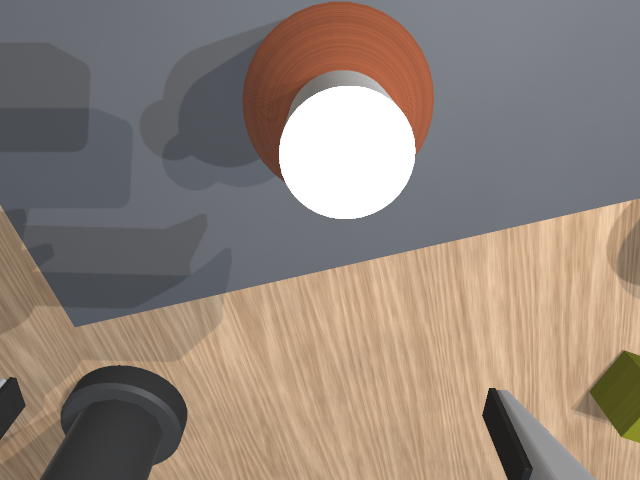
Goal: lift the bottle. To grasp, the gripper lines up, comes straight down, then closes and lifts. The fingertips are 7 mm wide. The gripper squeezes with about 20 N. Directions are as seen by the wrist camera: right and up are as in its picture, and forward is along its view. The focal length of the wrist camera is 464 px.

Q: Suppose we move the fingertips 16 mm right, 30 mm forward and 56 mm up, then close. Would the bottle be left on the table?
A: No

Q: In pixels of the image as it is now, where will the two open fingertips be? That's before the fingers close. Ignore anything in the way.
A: (164, 121) and (505, 131)

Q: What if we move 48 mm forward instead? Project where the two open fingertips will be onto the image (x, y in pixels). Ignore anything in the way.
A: (130, 335) and (425, 342)
